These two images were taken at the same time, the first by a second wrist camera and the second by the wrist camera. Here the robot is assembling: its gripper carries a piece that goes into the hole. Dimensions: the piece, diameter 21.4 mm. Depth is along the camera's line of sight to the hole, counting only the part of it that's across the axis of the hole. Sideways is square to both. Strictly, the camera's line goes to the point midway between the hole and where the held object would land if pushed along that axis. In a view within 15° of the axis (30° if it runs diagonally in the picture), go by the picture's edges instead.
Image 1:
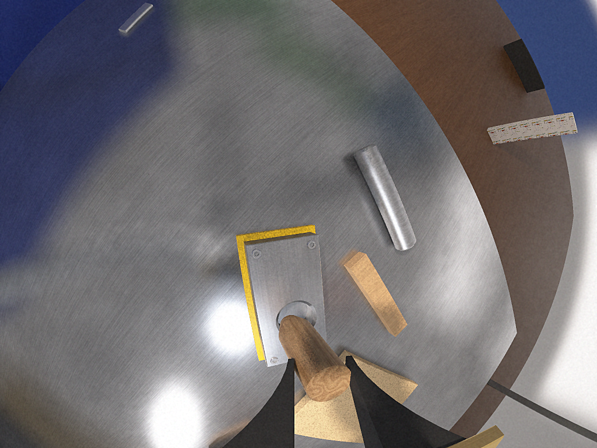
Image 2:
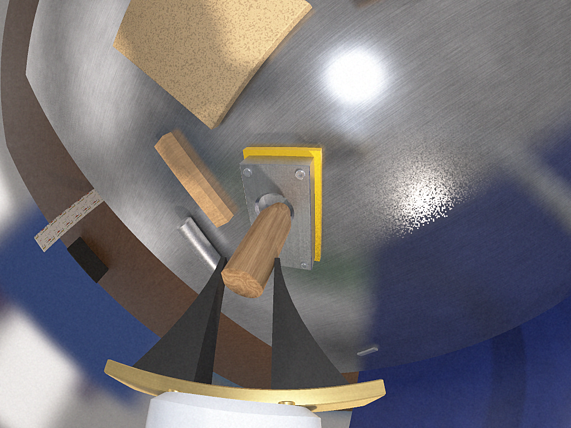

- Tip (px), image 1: [290, 324]
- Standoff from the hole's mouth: 1.4 mm
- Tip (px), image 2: [280, 211]
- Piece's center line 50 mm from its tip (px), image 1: [319, 369]
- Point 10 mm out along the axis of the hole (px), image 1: [301, 326]
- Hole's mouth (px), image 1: [296, 319]
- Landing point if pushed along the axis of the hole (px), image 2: [281, 210]
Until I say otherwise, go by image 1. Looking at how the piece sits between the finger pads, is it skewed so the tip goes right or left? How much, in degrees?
Left, 17 deg
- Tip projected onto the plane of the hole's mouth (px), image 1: [289, 323]
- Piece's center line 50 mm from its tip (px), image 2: [250, 266]
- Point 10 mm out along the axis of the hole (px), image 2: [269, 219]
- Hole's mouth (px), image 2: [274, 210]
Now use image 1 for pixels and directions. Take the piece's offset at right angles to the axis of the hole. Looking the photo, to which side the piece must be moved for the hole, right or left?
Right
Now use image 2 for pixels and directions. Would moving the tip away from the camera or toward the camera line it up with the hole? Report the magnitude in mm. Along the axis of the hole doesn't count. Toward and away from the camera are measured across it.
Away, 3.5 mm
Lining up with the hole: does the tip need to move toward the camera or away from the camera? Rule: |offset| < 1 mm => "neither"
Away
